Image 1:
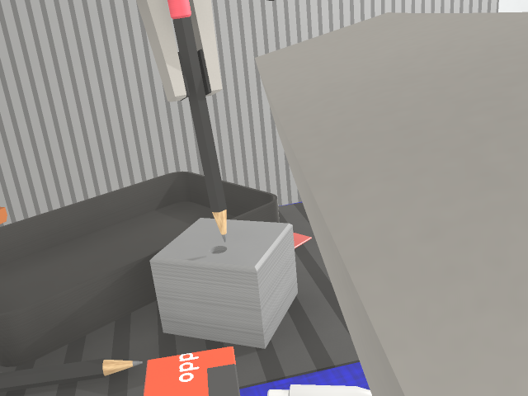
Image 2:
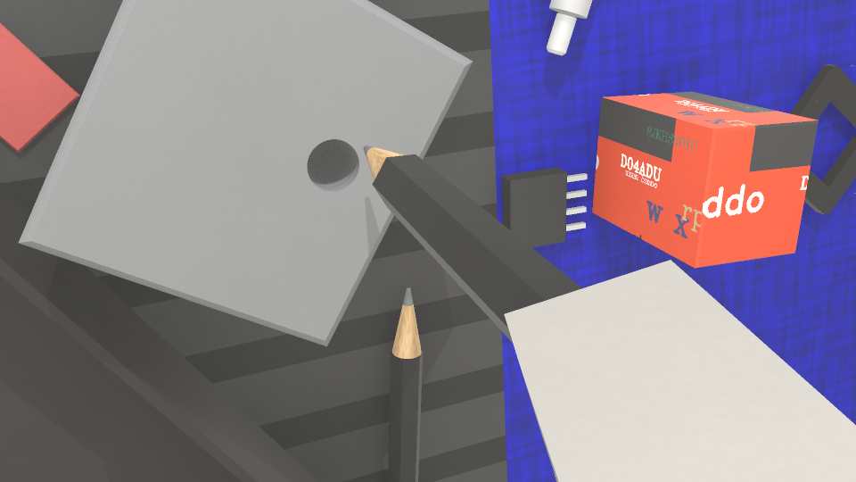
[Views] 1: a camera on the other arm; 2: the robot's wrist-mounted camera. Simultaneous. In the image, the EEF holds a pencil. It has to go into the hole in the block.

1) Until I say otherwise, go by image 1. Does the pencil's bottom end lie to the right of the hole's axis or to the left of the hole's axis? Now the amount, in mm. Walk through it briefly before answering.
Leading end at (225, 241), hole at (218, 249)
Gap along the axis ≈ 6.6 mm
Pushed straight in, it lands at (226, 252)
Its miss has a component of 8.1 px to the right
Scale that way ≈ 1.75 px/mm
Offset = 8.1 / 1.75 = 4.6 mm
So: right, 4.6 mm
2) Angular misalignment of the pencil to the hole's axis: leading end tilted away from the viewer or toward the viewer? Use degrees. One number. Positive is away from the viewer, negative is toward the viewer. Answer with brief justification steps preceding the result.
If it were straight, the pencil would be seen about 66° from end-on
It's seen about 65° from end-on
Its tail end leans 66 - 65 = 1° toward the viewer, so its leading end points away from the viewer
So: 1
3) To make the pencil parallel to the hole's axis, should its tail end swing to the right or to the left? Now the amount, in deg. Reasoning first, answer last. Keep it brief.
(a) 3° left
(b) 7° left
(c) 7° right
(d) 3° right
Leading end at (225, 241)
50 mm back along its center line: (208, 157)
If it were straight, that would be at (214, 156)
The difference has a component of 5.5 px to the left
At about 1.89 px/mm, that's 5.5 / 1.89 = 2.9 mm
Its tail end leans asin(2.9 / 50) = 3° that way, so its leading end points to the right
So: d
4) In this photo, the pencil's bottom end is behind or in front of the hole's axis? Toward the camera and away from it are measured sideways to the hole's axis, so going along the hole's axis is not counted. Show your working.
Image 1: leading end at (225, 241), hole at (218, 249)
Image 2: leading end at (366, 148), hole at (333, 165)
Let g be the gap along the axis, d the offset away from image 1's camera, and s the offset to the right in image 1
s ≈ 4.6 mm
In image 1 it looks 4.0 mm out along the axis: 0.91 g + 0.42 d = 4.0
In image 2 it looks 1.9 mm out along the axis: 0.32 g - 0.63 d - 0.71 s = 1.9
Solving: g = 6.6 mm, d = -4.8 mm
So: in front
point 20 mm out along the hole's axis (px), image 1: (213, 217)
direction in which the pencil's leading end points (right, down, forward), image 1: [0.15, 0.92, 0.37]
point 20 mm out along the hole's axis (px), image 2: (360, 192)
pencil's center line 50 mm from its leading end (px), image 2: (475, 250)
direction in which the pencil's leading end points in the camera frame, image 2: [-0.36, -0.37, 0.86]
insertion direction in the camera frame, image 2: [-0.34, -0.32, 0.88]
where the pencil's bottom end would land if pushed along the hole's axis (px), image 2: (356, 140)
